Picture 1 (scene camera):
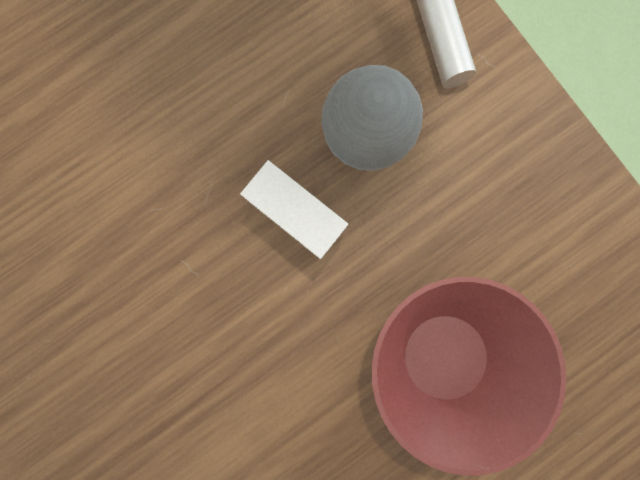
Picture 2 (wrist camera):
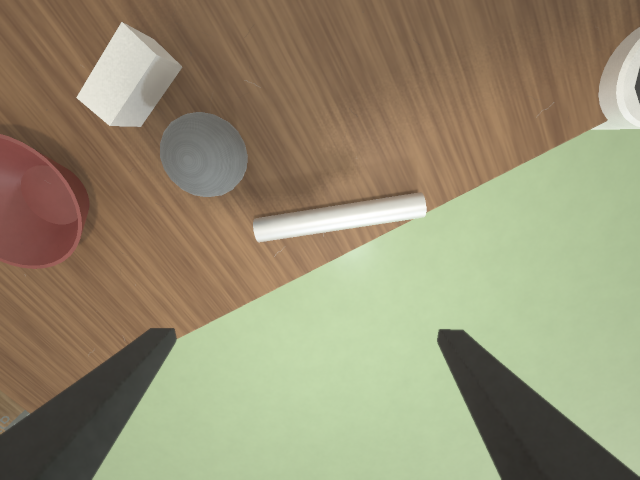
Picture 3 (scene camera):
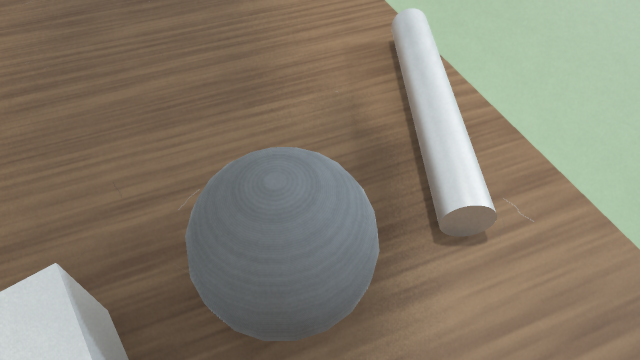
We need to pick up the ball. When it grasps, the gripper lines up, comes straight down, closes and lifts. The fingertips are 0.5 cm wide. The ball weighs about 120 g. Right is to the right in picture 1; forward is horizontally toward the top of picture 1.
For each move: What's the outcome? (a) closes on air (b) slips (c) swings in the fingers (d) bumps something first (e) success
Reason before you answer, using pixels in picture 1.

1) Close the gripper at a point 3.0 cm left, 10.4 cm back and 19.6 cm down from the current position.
Open fingertips: (359, 71) and (371, 174)
Their height above the table: 3.3 cm
Way in: clear.
The fingers overlap it by 3.9 cm from their tips.
Width at the pads: 7.1 cm
Once gripped, the pads press on it about 10° from head-on.
Weight: about 120 g
Center of mass: (371, 119), 0.5 cm horizontally from the middle of where it's gripped
The pads can hold that.
Answer: e
